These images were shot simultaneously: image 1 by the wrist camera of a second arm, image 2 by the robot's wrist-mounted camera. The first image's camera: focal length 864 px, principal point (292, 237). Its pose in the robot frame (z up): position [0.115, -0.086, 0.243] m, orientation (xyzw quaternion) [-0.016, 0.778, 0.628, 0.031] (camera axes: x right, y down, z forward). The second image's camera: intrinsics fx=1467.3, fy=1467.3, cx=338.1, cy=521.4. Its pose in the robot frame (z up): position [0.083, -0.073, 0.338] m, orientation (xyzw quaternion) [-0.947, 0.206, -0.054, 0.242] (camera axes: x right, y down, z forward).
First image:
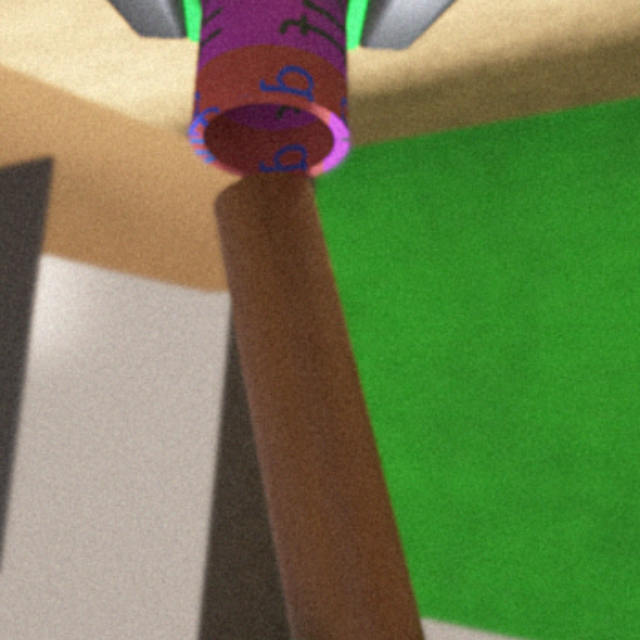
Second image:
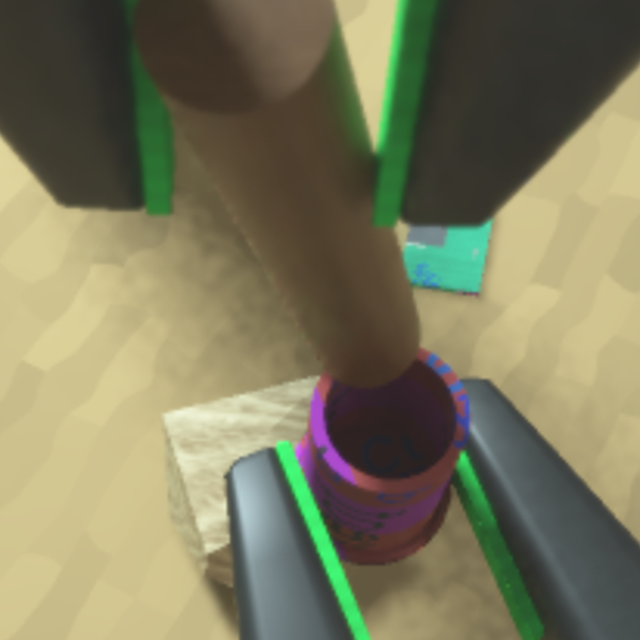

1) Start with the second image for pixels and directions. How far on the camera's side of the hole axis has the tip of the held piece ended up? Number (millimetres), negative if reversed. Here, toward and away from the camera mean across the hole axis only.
-6.7

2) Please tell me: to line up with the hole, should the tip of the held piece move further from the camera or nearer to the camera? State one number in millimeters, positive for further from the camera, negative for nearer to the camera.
-6.7

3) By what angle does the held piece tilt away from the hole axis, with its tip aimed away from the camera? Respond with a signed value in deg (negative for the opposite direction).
10

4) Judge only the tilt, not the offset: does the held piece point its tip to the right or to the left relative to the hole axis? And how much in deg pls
9° right

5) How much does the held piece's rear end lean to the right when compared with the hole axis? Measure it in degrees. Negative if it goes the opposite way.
-9
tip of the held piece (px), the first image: (263, 200)
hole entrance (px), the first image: (269, 141)
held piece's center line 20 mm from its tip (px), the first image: (301, 375)
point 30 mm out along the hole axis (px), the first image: (256, 443)
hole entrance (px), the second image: (390, 415)
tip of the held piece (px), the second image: (366, 334)
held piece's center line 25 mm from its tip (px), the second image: (334, 257)
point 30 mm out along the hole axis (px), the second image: (427, 291)
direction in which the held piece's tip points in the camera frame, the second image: [0.12, 0.12, 0.98]
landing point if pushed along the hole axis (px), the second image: (364, 343)
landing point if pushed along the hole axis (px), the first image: (263, 181)

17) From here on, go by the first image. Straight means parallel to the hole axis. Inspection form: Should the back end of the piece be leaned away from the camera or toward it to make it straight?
The back end should be leaned 3° away from the camera.
